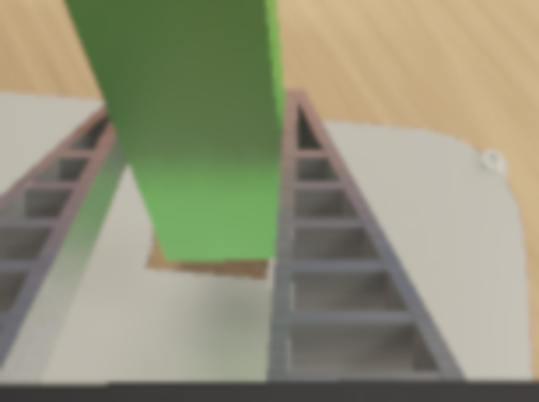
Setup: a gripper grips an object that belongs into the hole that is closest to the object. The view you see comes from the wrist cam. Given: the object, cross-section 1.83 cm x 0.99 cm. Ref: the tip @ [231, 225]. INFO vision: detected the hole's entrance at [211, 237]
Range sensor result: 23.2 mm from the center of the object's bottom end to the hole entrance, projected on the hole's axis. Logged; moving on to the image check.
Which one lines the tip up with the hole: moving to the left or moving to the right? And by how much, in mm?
left, 3 mm
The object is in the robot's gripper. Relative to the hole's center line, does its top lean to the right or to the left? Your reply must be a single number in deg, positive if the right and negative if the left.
-2
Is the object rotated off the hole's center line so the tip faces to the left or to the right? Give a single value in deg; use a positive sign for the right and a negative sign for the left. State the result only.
2
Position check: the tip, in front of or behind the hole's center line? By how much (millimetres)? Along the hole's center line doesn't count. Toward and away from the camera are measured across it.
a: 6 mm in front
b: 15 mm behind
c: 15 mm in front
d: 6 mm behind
a
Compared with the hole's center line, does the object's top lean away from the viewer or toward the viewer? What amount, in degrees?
away, 3°
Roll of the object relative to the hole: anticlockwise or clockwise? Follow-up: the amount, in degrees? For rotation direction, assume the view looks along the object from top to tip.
anticlockwise, 5°
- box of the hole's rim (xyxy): [145, 196, 275, 280]
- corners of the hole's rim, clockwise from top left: [159, 196], [275, 206], [267, 280], [145, 269]
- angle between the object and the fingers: 49°
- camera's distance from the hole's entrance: 17.6 cm
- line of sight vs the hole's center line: 17°
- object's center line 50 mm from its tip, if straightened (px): [215, 76]
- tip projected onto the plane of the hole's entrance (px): [235, 269]
